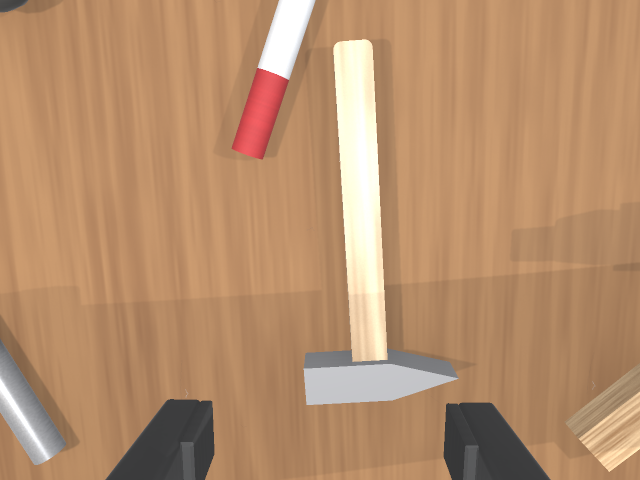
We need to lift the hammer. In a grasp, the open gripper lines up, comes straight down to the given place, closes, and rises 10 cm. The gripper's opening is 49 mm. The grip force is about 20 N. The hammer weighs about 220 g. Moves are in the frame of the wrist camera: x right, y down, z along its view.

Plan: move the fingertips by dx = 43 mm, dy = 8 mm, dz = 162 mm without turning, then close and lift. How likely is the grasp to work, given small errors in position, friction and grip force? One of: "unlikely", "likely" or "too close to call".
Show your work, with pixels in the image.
Open fingertips: [358, 330] and [450, 331]
Their height above the table: 4 mm
Way in: a finger hits the hammer at [355, 327].
Answer: unlikely
